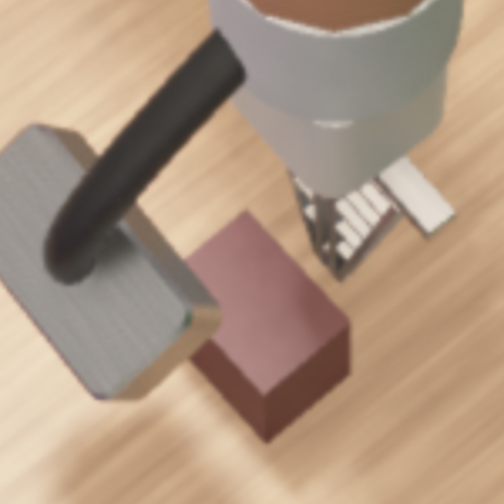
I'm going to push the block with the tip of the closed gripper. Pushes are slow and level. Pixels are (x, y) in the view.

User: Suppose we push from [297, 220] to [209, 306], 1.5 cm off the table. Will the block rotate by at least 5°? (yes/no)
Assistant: yes
